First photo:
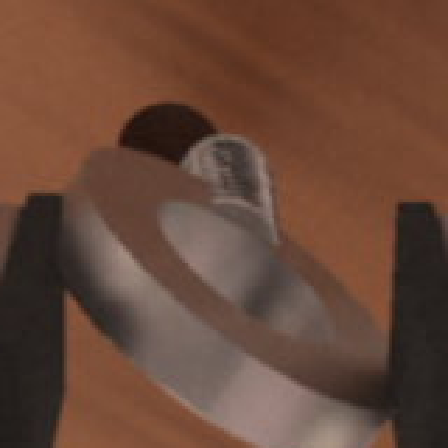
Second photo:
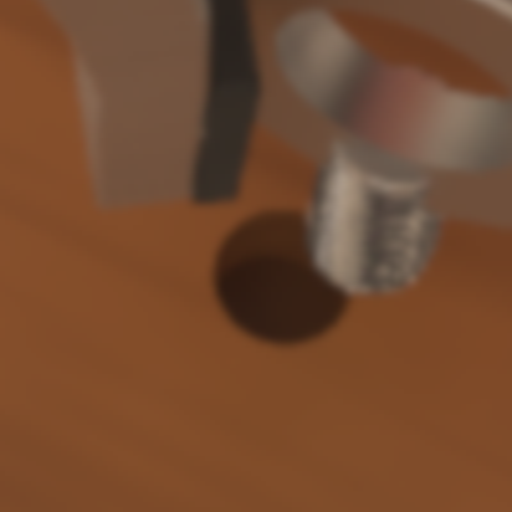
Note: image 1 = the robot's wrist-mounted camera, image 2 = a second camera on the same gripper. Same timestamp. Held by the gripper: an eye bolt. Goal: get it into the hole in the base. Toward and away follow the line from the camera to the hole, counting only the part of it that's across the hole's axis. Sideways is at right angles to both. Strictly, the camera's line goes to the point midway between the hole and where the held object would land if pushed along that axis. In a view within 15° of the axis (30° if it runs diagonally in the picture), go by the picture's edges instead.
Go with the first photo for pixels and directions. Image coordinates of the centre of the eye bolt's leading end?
(225, 179)

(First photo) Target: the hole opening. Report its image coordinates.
(169, 150)

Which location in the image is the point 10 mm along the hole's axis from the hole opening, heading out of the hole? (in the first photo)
(163, 203)

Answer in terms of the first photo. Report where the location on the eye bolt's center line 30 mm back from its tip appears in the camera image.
(225, 333)

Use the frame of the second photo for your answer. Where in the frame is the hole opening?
(283, 276)

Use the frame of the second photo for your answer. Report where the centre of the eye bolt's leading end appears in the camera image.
(369, 237)

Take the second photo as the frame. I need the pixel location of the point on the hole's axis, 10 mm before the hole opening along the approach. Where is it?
(297, 232)

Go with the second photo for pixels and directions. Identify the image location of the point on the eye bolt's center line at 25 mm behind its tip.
(419, 50)

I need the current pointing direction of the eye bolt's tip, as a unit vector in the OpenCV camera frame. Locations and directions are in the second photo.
[0.03, 0.42, 0.91]

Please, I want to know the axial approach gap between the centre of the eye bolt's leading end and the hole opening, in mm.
5.9 mm

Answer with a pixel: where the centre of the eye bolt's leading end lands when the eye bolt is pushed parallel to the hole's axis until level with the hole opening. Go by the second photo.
(359, 263)

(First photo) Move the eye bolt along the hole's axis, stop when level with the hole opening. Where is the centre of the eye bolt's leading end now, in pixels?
(226, 149)

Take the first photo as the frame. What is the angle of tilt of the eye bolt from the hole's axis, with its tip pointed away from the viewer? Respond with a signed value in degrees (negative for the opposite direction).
7

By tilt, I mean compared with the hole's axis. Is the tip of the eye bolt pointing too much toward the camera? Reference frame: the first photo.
No

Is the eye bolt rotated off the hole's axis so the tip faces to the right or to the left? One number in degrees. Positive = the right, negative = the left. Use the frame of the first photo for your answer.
0

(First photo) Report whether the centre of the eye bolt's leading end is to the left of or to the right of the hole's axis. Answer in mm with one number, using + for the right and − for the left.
4.9

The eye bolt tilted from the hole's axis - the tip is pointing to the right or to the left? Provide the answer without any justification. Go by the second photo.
Right

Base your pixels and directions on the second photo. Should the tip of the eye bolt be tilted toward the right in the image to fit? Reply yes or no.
no
